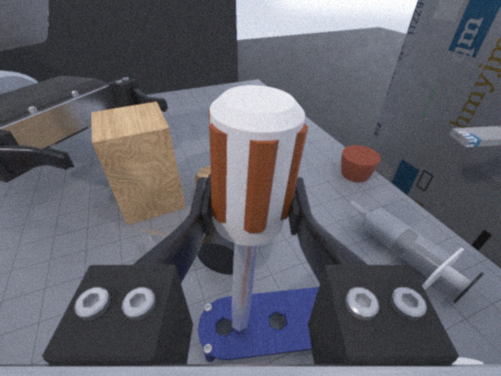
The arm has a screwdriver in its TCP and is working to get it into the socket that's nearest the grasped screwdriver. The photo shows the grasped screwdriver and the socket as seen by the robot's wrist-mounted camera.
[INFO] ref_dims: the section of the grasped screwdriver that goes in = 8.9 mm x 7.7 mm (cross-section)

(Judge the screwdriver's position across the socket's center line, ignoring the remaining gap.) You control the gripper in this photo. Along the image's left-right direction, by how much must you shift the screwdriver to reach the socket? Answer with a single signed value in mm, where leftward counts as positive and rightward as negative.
+8.0 mm
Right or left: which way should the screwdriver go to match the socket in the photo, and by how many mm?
Left, 8.0 mm
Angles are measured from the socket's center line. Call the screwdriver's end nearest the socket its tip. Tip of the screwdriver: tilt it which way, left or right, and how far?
4° to the right
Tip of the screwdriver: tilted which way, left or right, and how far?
4° to the left
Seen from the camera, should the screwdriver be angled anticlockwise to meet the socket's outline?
Yes
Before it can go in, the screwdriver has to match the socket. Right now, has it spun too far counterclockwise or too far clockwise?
clockwise
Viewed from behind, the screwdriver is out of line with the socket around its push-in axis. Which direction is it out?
Clockwise
